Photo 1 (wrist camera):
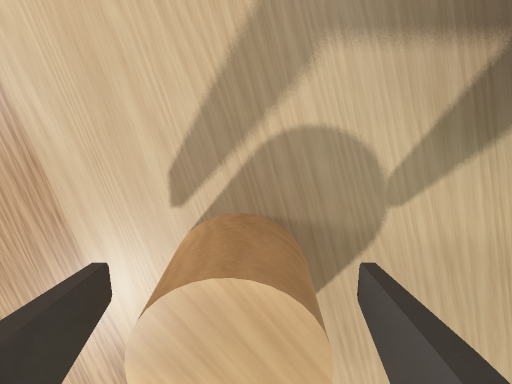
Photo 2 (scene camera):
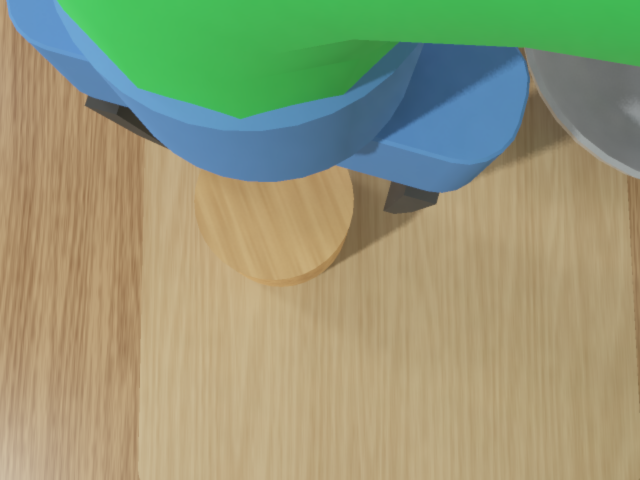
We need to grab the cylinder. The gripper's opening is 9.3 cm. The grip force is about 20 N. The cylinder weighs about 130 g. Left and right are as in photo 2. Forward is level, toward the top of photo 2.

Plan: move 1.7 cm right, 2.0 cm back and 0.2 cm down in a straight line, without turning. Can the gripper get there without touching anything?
No.
